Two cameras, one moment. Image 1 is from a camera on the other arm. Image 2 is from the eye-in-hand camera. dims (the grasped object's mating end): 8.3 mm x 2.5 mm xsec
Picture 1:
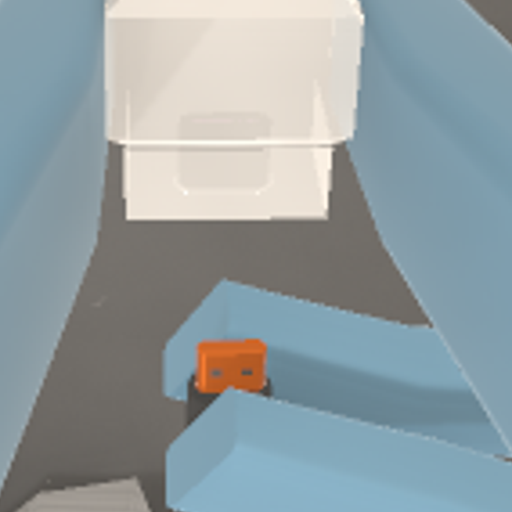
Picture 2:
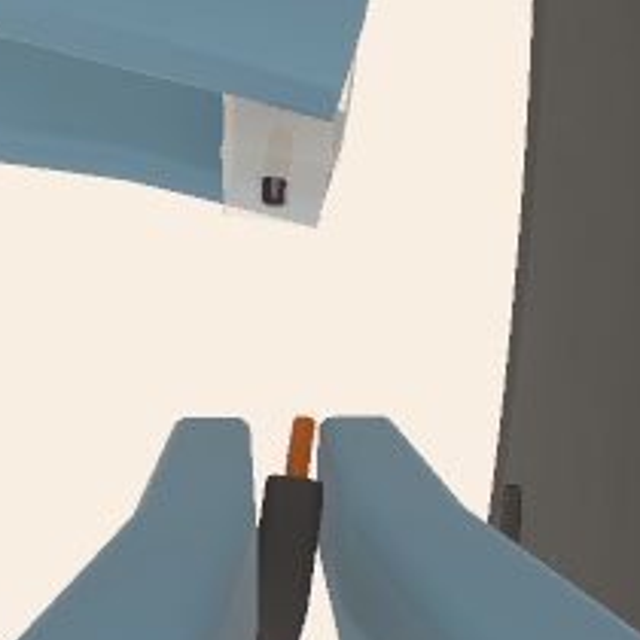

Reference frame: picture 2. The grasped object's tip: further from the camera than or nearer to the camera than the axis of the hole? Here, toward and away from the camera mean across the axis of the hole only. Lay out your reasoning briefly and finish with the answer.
Picture 2: leading end at [303, 423], hole at [273, 191]
Picture 1: leading end at [231, 345], hole at [223, 180]
Let g be the gap along the axis, d the offset away from picture 2's camera, and s the offset to the right in picture 2
s ≈ 7.6 mm
In picture 2 it looks 25.5 mm out along the axis: 0.9 g + 0.44 d - 0.02 s = 25.5
In picture 1 it looks 1.7 mm across the axis (right is positive): -1.0 d - 0.07 s = 1.7
Solving: g = 29.6 mm, d = -2.2 mm
=> nearer
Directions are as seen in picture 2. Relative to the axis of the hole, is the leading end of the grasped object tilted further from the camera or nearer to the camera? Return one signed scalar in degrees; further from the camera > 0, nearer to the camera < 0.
0
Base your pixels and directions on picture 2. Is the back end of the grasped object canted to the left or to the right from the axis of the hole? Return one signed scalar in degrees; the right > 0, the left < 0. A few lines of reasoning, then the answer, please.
Leading end at [303, 423]
20 mm back along its center line: [278, 596]
If it were straight, that would be at [278, 596]
The difference has a component of 0.0 px to the right
At about 9.01 px/mm, that's 0.0 / 9.01 = 0.0 mm
Its back end leans asin(0.0 / 20) = 0° that way
=> 0
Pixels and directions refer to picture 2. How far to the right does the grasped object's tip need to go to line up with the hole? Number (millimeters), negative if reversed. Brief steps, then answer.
Leading end at [303, 423], hole at [273, 191]
Gap along the axis ≈ 29.6 mm
Pushed straight in, it lands at [334, 192]
Its miss has a component of 60.6 px to the right
Scale that way ≈ 7.96 px/mm
Offset = 60.6 / 7.96 = 7.6 mm
=> -7.6
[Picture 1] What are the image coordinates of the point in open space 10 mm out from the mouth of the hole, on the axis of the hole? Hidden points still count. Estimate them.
[220, 258]
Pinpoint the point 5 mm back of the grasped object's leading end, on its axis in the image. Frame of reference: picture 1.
[230, 375]
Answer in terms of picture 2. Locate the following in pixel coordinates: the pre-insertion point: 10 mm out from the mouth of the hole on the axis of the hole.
[262, 263]
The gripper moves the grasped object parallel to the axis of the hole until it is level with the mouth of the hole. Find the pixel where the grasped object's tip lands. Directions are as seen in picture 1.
[241, 138]
